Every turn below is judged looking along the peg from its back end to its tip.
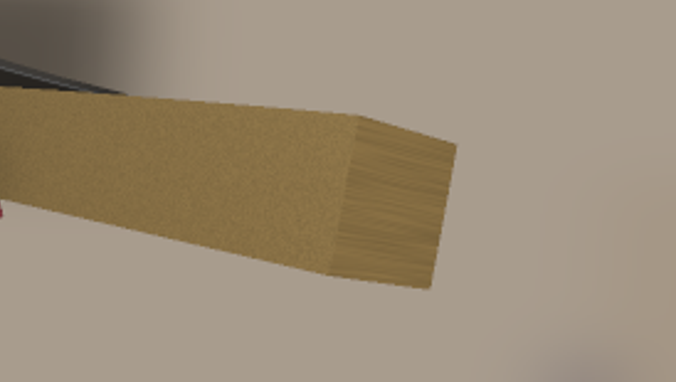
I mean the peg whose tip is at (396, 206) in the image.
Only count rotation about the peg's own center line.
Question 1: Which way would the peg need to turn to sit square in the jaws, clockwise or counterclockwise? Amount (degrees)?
clockwise, 28.4°
